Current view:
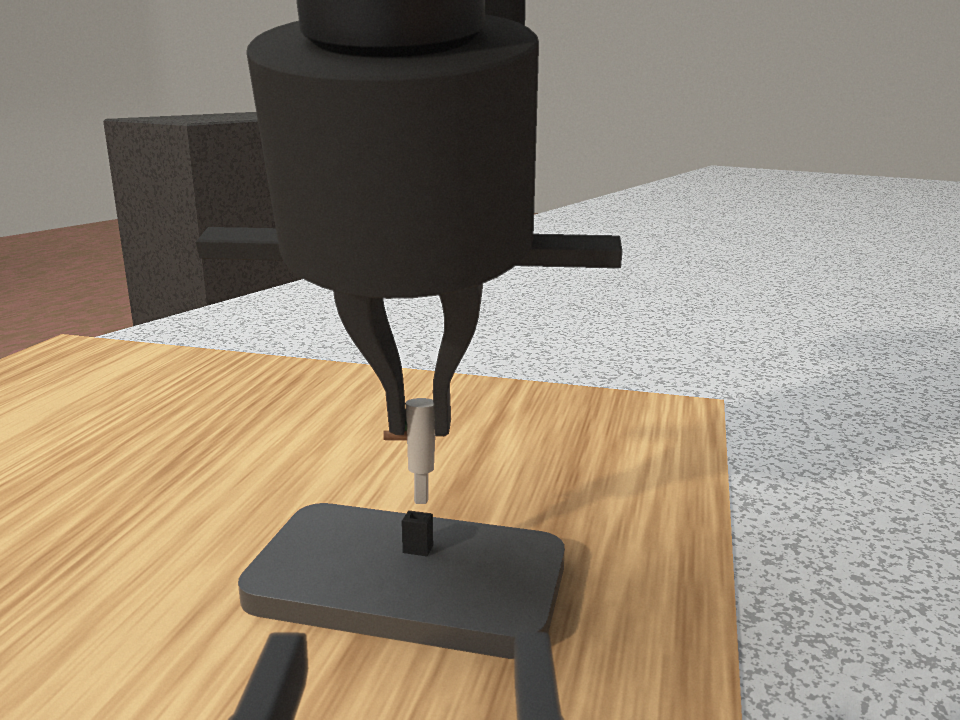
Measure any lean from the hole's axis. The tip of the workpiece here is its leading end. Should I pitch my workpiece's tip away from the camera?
Yes.

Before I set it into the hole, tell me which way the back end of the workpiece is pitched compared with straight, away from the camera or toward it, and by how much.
Away from the camera by 3.9°

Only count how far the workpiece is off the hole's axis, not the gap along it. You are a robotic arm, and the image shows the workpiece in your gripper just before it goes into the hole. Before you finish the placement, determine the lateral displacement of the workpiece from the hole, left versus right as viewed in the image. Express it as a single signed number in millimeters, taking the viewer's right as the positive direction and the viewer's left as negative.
+1.4 mm

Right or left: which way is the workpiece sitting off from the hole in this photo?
right
